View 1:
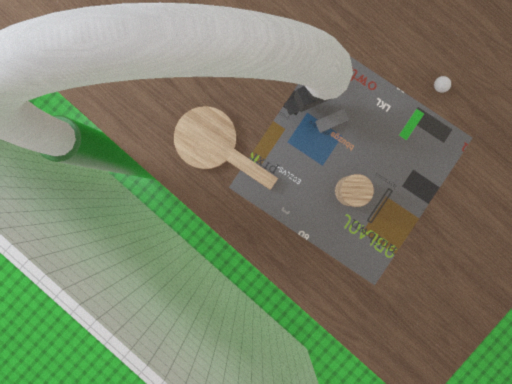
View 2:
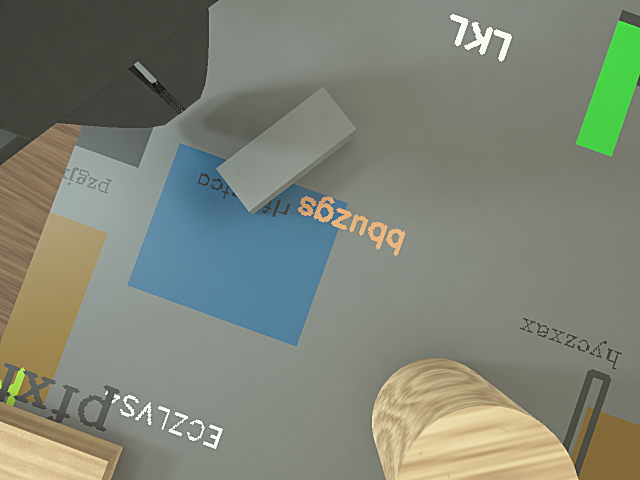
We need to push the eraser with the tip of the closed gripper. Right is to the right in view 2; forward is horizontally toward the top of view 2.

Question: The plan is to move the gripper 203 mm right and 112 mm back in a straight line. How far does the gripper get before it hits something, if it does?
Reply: About 33 mm
